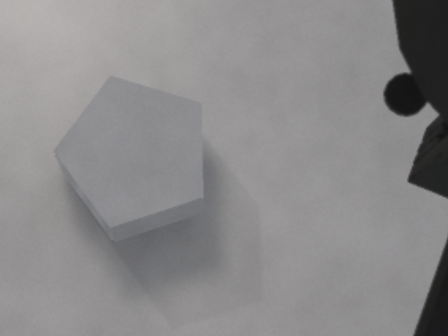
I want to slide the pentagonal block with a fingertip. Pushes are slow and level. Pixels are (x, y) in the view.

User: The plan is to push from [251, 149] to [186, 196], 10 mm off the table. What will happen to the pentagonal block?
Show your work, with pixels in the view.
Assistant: In the view, it goes mostly left.
The center of mass is at [136, 160]. Projected to the push's height, it's at [136, 165].
The push's line passes below the center of mass.
Pushing left, below the center of mass, turns it clockwise.
Answer: It slides, and turns clockwise by about 20° (seen from above).
